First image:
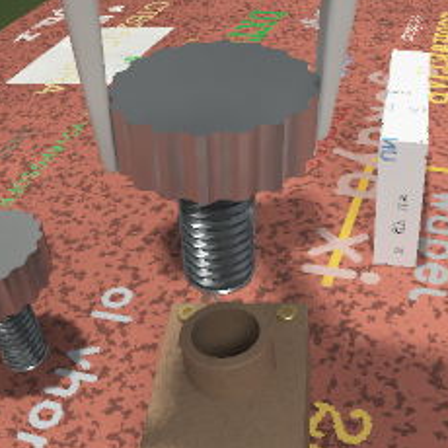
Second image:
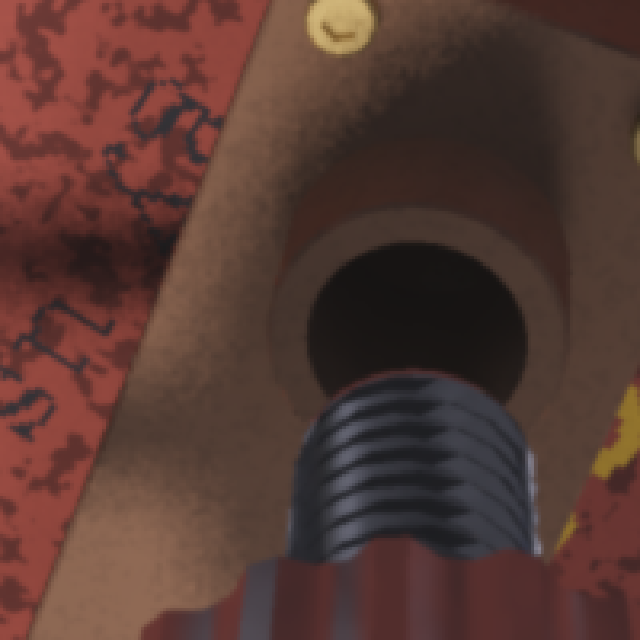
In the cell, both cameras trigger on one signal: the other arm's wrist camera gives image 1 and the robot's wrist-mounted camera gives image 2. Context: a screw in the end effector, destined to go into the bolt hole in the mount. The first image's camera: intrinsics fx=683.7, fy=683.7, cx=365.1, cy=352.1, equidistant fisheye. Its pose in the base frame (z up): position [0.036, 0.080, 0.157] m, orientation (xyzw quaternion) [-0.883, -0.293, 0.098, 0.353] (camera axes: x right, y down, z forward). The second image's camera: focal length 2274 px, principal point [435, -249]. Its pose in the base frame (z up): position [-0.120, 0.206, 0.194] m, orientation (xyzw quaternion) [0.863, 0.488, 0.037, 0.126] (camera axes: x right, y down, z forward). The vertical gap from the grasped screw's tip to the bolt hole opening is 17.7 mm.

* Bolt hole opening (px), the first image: [225, 332]
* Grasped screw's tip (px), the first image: [219, 272]
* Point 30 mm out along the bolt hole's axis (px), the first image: [210, 230]
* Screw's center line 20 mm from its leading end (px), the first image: [216, 198]
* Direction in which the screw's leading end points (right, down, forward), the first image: [-0.11, 0.65, 0.75]
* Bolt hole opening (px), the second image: [416, 342]
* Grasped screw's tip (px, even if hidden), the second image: [413, 466]
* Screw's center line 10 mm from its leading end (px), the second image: [412, 564]
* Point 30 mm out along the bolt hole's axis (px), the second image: [384, 590]
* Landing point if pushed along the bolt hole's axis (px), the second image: [429, 333]
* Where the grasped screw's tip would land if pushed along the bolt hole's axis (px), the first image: [228, 328]
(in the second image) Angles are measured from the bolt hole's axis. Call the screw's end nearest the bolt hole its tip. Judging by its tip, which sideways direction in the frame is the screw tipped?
Left
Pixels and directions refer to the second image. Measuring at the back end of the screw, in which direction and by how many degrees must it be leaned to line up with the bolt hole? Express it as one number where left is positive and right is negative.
+4°
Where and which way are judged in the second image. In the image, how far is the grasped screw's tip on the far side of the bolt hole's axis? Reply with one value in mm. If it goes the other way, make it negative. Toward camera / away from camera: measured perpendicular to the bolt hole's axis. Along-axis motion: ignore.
-0.9
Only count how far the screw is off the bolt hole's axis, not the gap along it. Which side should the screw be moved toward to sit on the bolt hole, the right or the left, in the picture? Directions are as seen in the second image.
left
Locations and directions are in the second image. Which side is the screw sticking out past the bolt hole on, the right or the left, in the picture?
right
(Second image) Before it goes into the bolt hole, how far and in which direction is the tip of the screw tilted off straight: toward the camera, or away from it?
3° toward the camera
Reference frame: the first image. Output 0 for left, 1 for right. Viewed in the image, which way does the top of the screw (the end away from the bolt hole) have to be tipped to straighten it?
0
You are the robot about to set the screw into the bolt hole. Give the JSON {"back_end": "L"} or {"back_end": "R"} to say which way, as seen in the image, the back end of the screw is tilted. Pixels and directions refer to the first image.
{"back_end": "R"}
